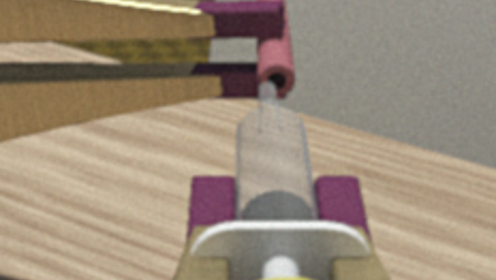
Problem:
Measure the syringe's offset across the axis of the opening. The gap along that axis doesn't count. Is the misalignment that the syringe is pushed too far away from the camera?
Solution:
No
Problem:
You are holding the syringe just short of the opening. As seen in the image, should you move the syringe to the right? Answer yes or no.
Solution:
Yes
